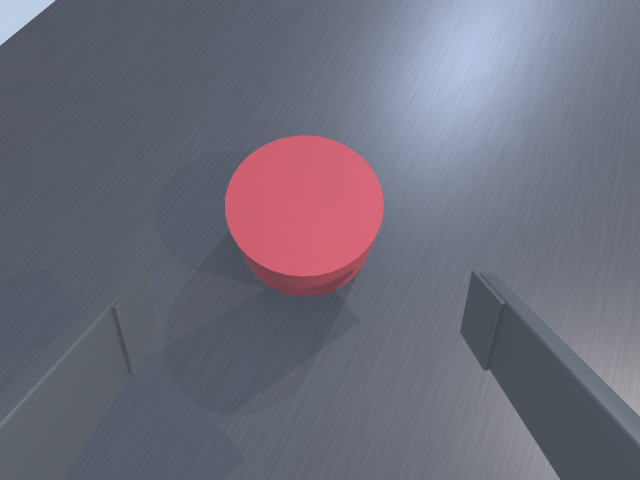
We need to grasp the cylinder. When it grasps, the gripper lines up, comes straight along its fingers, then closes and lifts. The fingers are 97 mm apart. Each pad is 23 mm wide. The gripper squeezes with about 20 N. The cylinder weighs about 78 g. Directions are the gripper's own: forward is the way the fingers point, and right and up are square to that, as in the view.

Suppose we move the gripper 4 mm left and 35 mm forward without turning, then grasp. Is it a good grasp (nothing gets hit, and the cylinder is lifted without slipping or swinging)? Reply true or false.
true
